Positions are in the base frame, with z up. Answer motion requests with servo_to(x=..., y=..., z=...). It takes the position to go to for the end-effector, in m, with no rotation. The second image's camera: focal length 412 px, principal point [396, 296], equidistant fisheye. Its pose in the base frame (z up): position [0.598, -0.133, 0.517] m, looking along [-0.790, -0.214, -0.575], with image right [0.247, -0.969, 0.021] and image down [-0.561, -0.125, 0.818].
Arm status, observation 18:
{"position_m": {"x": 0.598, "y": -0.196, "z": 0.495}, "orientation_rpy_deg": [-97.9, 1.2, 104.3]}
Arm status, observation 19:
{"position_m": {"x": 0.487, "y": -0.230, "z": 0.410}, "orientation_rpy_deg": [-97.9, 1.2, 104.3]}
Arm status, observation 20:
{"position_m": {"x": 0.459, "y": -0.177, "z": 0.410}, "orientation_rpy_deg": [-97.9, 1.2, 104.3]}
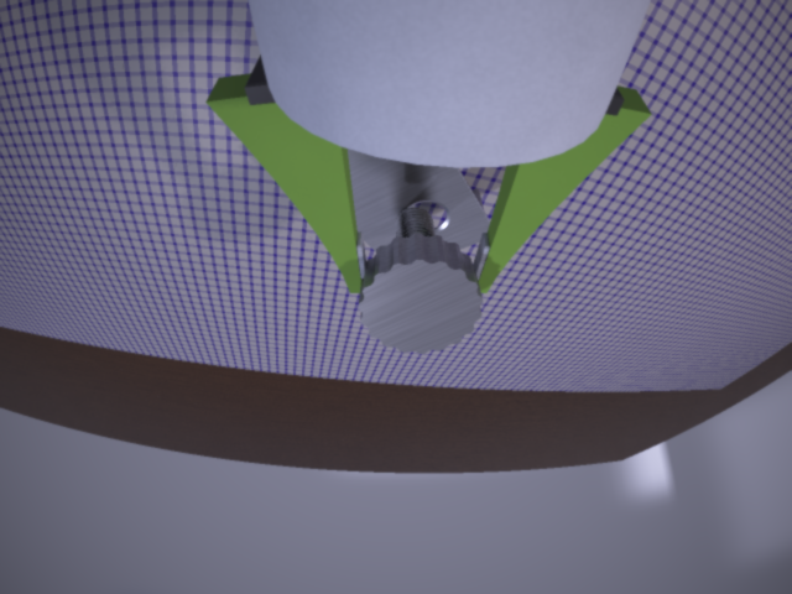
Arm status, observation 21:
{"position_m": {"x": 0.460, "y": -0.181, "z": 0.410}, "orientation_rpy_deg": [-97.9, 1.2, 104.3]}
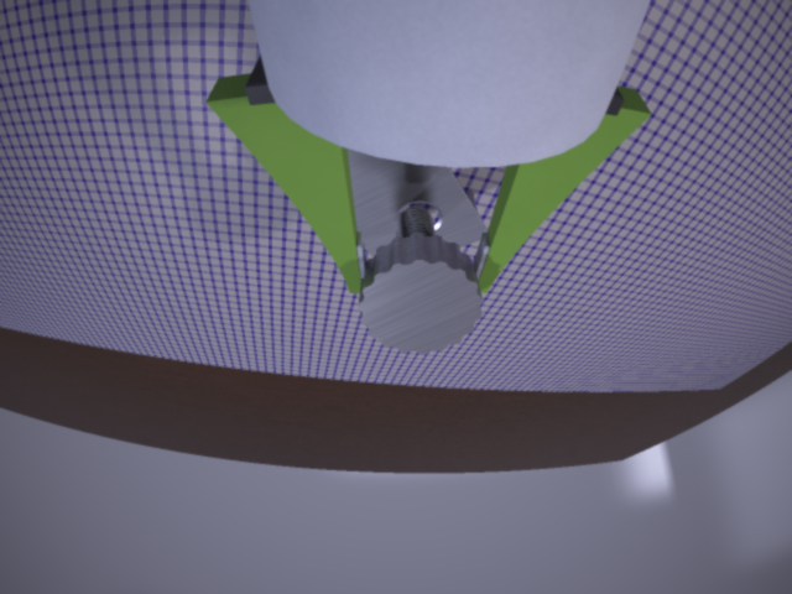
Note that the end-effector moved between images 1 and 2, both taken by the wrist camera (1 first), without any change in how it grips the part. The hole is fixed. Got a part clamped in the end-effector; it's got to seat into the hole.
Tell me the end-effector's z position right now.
0.410 m
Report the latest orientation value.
[-97.9, 1.2, 104.3]
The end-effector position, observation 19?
{"x": 0.487, "y": -0.230, "z": 0.410}
